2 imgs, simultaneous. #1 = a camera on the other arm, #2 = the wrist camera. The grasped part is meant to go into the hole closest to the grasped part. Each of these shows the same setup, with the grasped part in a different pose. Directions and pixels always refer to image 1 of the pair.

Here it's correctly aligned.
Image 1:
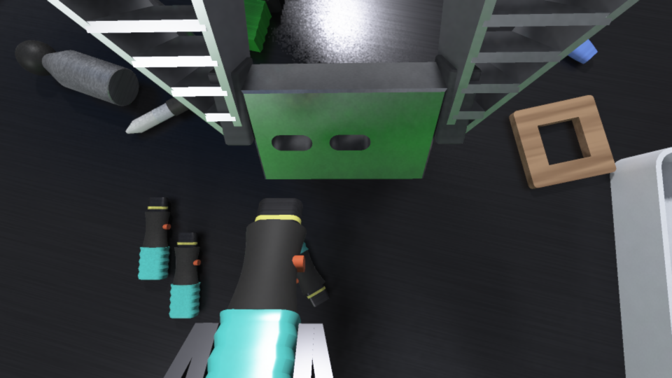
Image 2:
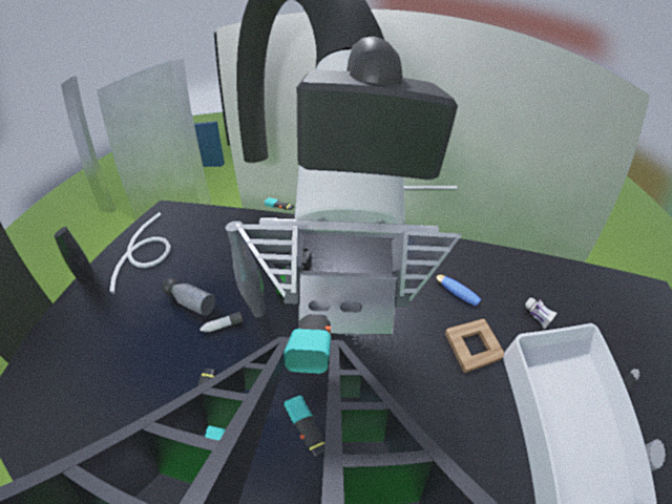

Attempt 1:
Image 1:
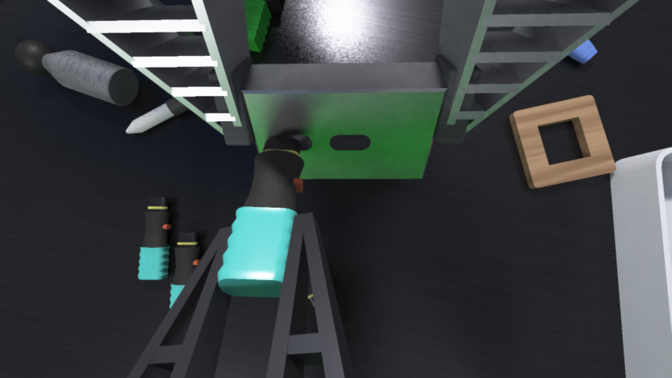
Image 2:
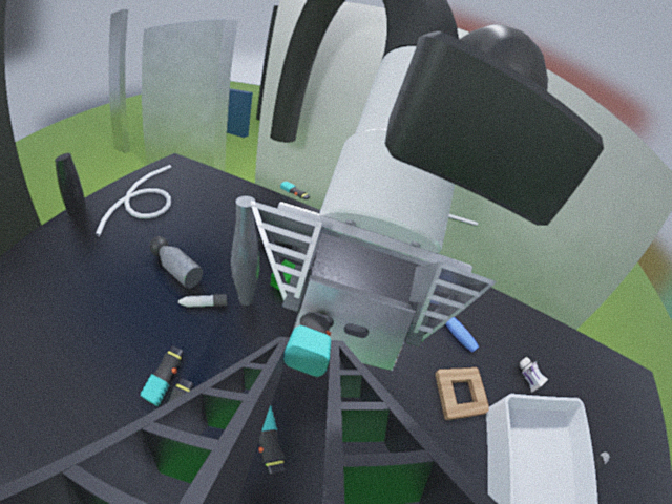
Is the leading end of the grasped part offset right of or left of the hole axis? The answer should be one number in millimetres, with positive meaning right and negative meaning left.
-2.6
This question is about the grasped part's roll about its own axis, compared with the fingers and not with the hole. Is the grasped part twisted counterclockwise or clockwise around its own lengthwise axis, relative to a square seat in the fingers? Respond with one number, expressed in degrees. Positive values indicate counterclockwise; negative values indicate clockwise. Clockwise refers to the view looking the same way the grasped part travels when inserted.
-19
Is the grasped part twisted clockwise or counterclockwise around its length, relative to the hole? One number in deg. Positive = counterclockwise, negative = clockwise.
-4
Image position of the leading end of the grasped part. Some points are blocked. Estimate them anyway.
(283, 143)
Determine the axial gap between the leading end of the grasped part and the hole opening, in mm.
0.5 mm
